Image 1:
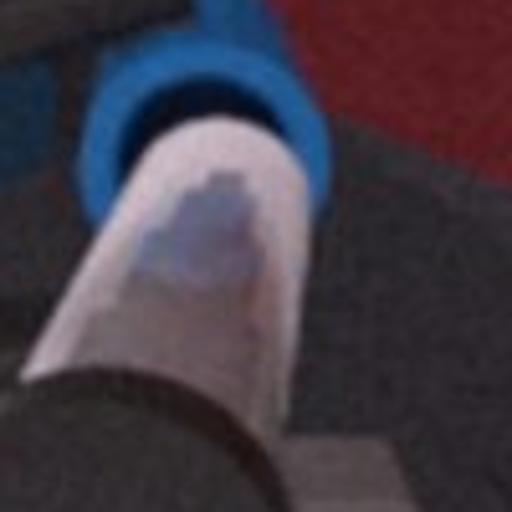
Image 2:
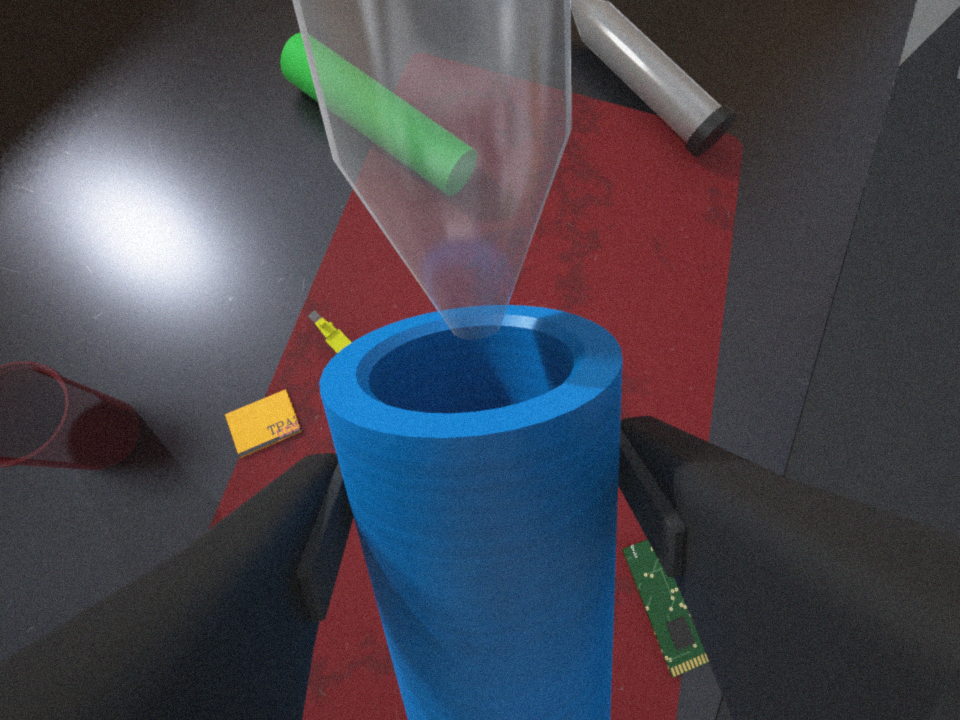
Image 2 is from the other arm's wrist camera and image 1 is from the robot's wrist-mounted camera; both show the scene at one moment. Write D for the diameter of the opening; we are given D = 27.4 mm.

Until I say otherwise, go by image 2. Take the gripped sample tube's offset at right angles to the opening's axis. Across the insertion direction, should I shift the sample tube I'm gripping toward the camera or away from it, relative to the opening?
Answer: I should shift it toward the camera.
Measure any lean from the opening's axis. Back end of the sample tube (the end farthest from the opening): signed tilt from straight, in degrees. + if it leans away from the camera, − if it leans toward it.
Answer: -7°
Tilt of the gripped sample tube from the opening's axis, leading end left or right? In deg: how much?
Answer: Right, 1°
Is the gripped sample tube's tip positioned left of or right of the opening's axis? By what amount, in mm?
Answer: Right, 1 mm
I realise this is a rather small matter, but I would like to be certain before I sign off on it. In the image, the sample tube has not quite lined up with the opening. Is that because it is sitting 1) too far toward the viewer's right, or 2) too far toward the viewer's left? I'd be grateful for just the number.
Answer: 1
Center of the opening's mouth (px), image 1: (204, 167)
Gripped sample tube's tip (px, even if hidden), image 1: (232, 172)
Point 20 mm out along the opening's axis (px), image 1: (207, 200)
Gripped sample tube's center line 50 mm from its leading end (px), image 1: (201, 265)
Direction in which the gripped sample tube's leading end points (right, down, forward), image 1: [0.15, -0.34, 0.93]
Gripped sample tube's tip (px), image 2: (476, 327)
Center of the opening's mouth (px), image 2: (469, 353)
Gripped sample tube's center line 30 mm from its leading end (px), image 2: (444, 81)
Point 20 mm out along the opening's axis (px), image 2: (452, 197)
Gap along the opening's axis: 2 mm
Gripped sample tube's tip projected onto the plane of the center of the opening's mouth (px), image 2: (477, 340)
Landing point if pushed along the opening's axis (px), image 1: (232, 169)
